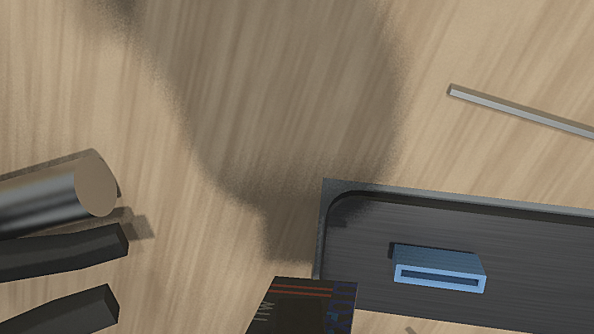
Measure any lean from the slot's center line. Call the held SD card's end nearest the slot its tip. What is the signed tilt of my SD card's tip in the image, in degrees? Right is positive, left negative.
3°

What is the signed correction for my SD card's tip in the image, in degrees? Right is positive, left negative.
-3°

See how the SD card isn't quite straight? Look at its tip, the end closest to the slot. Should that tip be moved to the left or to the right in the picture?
Left

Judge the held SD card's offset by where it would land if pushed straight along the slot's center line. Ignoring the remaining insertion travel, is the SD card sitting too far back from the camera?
No.

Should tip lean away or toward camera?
toward

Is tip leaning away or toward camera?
away

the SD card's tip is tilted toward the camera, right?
no

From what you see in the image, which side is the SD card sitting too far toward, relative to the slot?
The left

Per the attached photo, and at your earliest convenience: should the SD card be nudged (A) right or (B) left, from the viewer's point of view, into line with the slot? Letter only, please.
A

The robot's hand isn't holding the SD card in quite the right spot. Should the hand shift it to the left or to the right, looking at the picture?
It should shift it to the right.

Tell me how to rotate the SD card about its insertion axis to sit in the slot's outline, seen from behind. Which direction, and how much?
Clockwise, 6 degrees
